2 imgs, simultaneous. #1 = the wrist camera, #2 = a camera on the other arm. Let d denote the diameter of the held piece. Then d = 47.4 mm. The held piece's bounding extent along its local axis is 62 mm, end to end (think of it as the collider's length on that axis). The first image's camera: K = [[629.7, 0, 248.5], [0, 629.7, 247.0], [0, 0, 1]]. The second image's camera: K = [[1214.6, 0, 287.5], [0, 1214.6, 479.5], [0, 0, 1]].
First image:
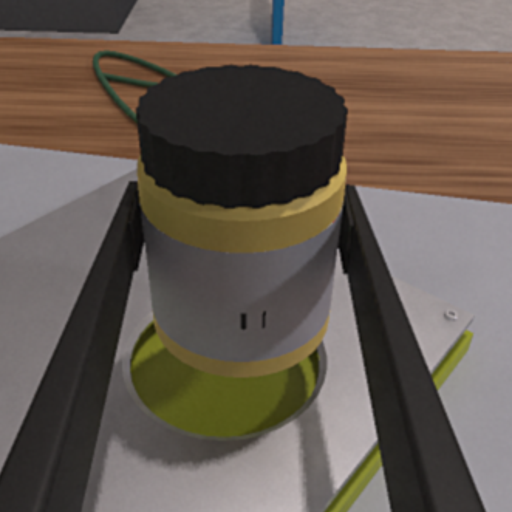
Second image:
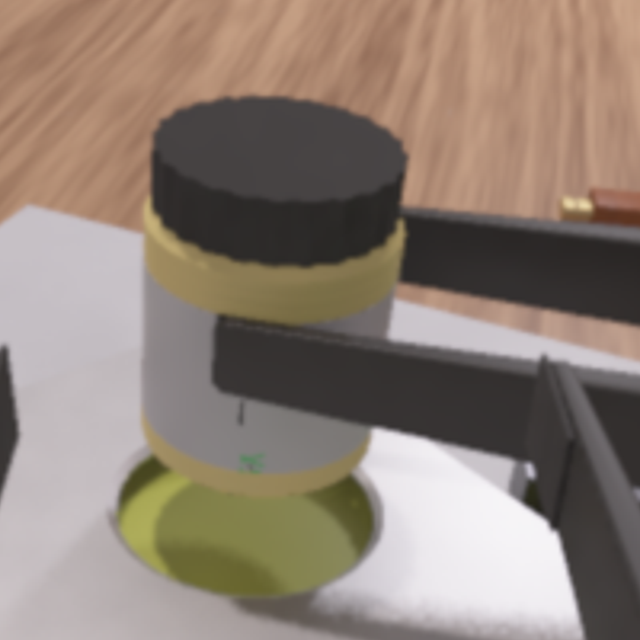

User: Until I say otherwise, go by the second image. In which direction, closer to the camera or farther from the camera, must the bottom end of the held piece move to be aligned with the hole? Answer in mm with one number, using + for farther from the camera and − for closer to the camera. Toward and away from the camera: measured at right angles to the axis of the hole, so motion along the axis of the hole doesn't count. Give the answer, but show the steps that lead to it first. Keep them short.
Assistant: The second image: lower end at (256, 430), hole at (246, 502)
The first image: lower end at (241, 315), hole at (225, 354)
Let g be the gap along the axis, d the offset away from the second image's camera, and s the offset to the right in the second image
s ≈ 0.9 mm
In the second image it looks 14.9 mm out along the axis: 0.78 g + 0.63 d = 14.9
In the first image it looks 4.5 mm across the axis (right is positive): 0.99 d + 0.12 s = 4.5
Solving: g = 15.5 mm, d = 4.4 mm
So: -4.4
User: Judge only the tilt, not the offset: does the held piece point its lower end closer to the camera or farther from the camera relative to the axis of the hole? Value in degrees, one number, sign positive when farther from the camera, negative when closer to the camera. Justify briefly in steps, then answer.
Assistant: If it were straight, the held piece would be seen about 55° from end-on
It's seen about 54° from end-on
Its top leans 55 - 54 = 1° closer to the camera, so its lower end points farther from the camera
So: 1
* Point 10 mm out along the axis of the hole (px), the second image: (249, 465)
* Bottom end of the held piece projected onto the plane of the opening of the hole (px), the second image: (251, 490)
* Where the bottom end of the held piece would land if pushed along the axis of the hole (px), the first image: (240, 355)
